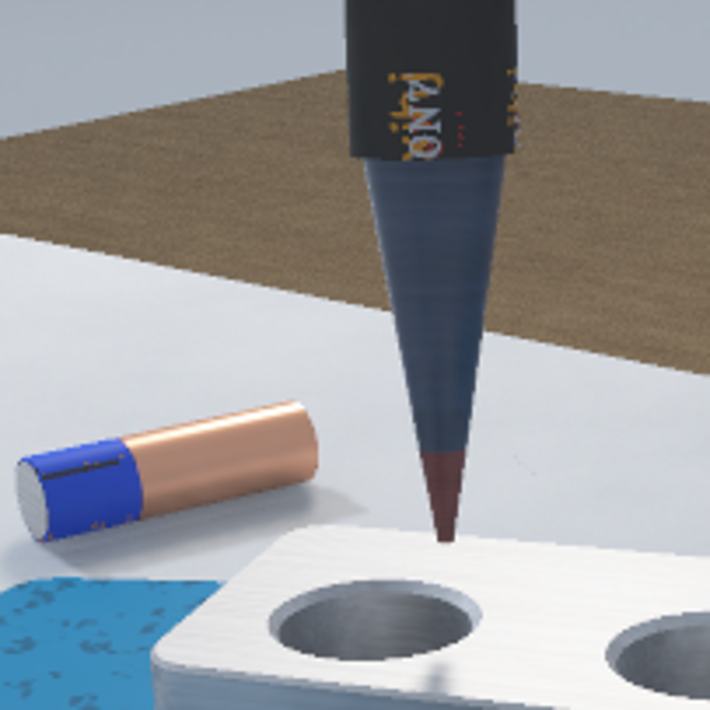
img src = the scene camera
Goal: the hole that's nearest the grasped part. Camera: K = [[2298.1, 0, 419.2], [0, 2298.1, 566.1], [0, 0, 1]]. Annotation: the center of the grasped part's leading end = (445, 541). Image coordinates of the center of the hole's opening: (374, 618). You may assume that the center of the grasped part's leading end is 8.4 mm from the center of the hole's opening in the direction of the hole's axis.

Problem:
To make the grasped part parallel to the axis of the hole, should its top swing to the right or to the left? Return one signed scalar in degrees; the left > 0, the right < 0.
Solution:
+1

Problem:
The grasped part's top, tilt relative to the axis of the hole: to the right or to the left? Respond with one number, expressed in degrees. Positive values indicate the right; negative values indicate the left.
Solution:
+1

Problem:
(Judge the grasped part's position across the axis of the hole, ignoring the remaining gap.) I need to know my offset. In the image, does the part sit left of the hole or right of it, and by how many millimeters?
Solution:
Right of it, 8 mm

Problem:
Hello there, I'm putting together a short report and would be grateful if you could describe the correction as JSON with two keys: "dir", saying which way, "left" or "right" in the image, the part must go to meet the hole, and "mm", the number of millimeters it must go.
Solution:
{"dir": "left", "mm": 8}

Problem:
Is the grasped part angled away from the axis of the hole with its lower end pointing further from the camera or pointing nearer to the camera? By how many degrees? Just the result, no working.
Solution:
7° nearer

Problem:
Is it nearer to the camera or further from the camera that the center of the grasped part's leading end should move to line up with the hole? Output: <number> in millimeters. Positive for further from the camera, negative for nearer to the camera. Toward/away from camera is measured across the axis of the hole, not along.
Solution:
+1
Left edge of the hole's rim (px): (277, 622)
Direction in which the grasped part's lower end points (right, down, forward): [0.03, 0.97, 0.25]
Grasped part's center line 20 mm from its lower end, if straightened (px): (437, 349)
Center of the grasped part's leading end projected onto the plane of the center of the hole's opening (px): (448, 619)
